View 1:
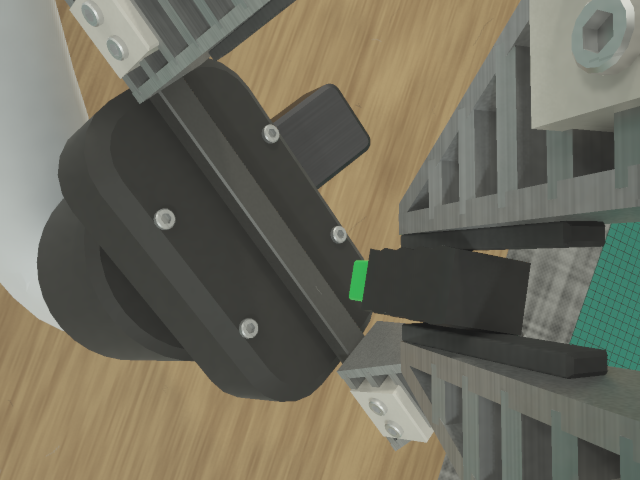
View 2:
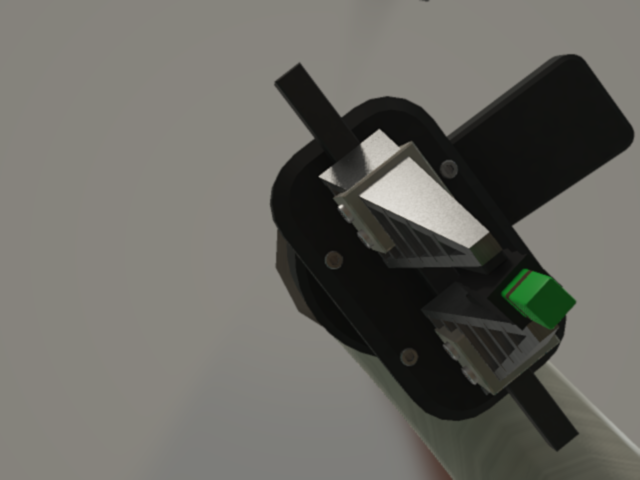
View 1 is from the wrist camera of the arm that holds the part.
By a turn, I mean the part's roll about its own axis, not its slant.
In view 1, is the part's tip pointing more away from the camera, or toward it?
Away

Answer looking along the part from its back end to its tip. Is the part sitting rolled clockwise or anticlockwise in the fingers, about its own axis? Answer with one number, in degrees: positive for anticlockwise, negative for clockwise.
-10

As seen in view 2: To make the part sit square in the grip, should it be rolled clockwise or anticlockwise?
Clockwise

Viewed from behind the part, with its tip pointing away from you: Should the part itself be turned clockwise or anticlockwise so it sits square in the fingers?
Anticlockwise

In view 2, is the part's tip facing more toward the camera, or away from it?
Toward
